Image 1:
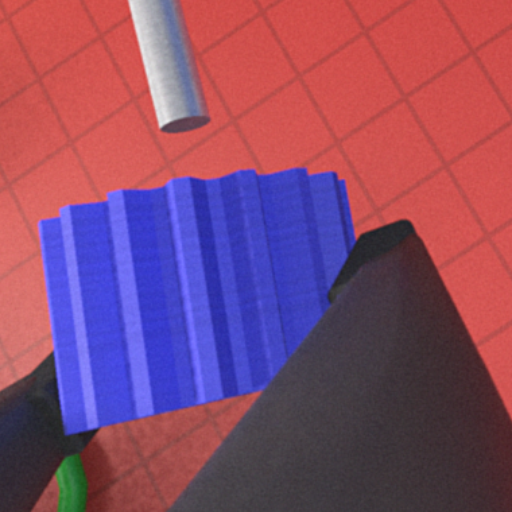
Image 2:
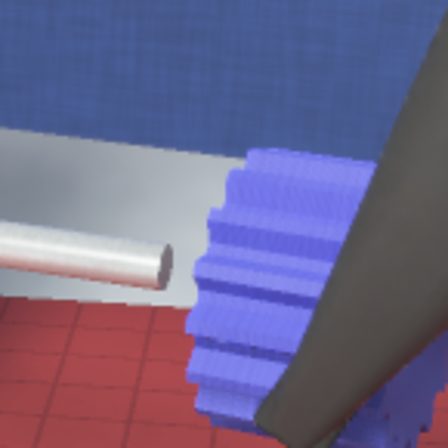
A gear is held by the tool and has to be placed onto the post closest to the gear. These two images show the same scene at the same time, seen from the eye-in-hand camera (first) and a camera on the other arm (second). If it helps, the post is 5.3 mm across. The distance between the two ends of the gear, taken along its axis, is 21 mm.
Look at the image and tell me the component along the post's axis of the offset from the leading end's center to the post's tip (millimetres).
9.1
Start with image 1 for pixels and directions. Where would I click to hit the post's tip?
[185, 124]
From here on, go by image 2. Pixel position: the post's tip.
[165, 267]
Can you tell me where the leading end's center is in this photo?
[241, 287]
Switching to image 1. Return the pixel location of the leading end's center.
[200, 205]
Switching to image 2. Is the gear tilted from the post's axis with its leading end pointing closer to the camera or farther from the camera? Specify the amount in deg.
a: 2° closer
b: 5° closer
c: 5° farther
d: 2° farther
c
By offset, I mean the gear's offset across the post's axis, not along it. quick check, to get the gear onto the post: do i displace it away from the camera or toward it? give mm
away from the camera, 0.7 mm
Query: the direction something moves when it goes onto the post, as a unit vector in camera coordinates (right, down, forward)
[-0.92, -0.15, 0.36]
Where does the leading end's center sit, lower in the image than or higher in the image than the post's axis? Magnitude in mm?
0.9 mm lower
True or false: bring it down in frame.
False
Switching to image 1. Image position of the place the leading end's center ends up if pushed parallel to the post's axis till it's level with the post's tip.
[181, 128]
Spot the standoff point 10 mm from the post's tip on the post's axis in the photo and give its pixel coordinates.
[207, 209]
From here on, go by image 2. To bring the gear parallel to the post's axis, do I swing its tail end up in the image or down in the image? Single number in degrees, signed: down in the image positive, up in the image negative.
-2
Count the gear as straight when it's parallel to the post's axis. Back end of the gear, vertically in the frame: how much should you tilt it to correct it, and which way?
2°, up
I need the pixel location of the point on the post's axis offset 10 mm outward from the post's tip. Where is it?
[251, 280]
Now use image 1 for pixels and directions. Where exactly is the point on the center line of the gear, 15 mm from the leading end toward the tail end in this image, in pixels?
[221, 341]
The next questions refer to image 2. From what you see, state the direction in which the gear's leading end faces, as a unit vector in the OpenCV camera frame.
[-0.88, -0.17, 0.44]
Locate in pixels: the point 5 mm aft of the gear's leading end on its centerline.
[283, 294]
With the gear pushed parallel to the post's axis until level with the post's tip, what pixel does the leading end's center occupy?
[162, 275]
